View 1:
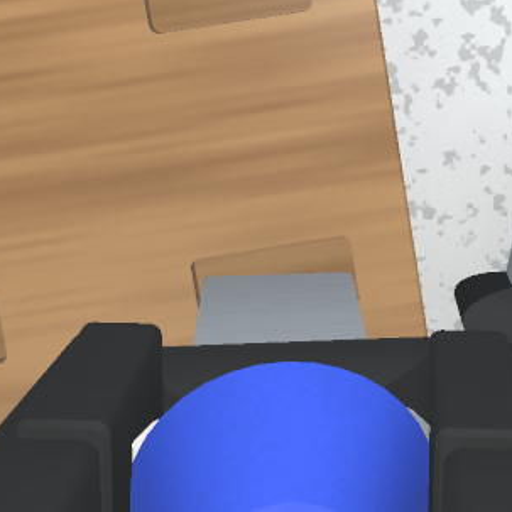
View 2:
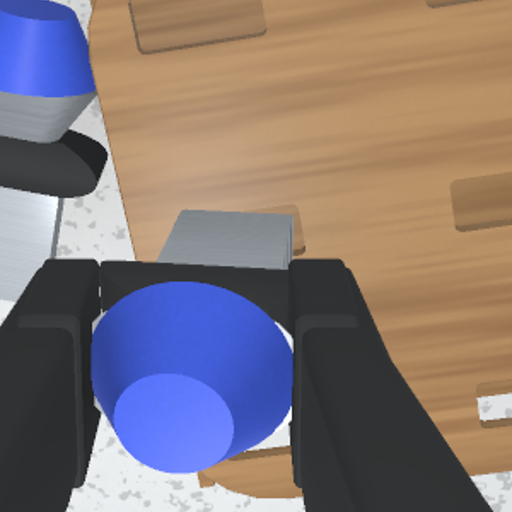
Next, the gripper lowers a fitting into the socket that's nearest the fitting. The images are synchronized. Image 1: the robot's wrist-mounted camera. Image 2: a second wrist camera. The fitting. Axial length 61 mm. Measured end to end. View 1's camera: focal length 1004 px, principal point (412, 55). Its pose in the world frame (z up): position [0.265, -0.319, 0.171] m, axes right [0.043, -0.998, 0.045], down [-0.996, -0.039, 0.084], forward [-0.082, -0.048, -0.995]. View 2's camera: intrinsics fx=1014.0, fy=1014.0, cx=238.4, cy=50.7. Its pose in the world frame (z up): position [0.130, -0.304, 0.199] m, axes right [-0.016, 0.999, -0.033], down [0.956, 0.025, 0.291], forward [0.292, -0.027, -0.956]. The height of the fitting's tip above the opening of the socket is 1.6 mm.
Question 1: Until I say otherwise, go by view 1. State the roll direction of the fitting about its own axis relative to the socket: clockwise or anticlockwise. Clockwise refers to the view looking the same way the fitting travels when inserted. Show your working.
Across its tip, its midline runs from (208, 303) to (347, 298)
Matched to the socket, that would run from (209, 314) to (346, 287)
So it's rolled about 10° clockwise
Final answer: Clockwise

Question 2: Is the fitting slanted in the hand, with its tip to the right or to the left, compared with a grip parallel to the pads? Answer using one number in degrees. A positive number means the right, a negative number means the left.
-8

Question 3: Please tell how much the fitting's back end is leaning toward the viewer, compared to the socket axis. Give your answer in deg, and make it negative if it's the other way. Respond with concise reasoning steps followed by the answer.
If it were straight, the fitting would be seen about 19° from end-on
It's seen about 22° from end-on
Its back end leans 22 - 19 = 3° away from the viewer, so its tip points toward the viewer
Final answer: -3

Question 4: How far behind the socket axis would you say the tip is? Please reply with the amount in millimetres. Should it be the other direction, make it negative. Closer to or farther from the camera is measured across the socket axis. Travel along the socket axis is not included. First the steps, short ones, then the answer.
View 1: tip at (278, 300), socket at (275, 282)
View 2: tip at (237, 231), socket at (240, 237)
Let g be the gap along the axis, d the offset away from view 1's camera, and s the offset to the right in view 1
s ≈ 1.1 mm
In view 1 it looks 2.3 mm out along the axis: 0.31 g + 0.95 d - 0.01 s = 2.3
In view 2 it looks -1.1 mm out along the axis: 0.46 g - 0.87 d - 0.17 s = -1.1
Solving: g = 1.6 mm, d = 1.9 mm
Final answer: 1.9

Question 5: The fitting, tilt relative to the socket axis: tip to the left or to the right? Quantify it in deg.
Left, 6 deg
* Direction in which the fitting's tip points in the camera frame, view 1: [-0.14, -0.15, 0.98]
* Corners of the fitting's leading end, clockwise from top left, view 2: (184, 209), (290, 214), (290, 254), (185, 248)
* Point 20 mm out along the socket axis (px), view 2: (237, 293)
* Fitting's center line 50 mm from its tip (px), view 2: (189, 376)
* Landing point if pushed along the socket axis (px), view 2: (237, 227)
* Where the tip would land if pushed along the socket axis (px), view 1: (279, 297)

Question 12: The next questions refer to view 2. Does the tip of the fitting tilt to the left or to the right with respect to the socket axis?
Right

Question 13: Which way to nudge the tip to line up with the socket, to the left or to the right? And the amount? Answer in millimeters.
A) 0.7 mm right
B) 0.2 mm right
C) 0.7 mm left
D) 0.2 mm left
A

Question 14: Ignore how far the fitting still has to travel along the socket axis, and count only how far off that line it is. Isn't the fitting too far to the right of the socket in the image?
No
